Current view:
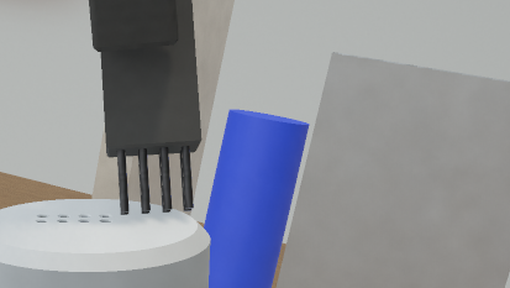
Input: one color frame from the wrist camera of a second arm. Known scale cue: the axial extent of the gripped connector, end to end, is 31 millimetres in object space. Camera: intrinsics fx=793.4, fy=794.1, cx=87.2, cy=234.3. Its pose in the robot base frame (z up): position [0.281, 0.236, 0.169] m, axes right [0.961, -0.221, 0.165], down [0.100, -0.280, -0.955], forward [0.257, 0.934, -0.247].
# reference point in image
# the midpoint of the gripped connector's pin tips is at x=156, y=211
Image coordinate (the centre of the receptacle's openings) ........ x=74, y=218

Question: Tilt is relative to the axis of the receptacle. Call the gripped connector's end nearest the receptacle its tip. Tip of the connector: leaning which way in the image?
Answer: Right
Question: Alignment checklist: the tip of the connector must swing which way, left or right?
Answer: left
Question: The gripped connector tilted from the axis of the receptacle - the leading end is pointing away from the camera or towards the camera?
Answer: towards
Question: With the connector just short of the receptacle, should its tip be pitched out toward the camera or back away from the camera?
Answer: Back away from the camera
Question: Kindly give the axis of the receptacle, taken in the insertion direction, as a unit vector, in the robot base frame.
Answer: [0.16, -0.03, -0.99]
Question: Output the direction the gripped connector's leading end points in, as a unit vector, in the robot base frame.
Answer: [0.13, -0.37, -0.92]
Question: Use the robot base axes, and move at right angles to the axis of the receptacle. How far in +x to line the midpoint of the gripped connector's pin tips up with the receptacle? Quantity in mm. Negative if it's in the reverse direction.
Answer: -9.3
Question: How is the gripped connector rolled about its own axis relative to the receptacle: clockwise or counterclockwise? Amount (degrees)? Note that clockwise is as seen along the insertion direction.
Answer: clockwise, 1 deg
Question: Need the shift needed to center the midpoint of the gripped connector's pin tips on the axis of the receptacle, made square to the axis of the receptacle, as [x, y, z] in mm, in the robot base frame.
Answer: [-9.3, 2.8, -1.6]
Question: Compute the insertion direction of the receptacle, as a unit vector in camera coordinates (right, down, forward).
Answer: [0.00, 0.97, 0.26]
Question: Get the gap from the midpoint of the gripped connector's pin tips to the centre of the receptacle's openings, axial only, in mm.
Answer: 1.0 mm
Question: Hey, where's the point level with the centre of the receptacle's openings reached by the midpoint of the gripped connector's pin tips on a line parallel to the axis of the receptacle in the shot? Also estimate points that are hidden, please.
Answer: x=156, y=219
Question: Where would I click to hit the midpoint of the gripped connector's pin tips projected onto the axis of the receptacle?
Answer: x=74, y=210
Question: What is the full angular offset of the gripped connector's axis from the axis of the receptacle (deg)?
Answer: 20 deg
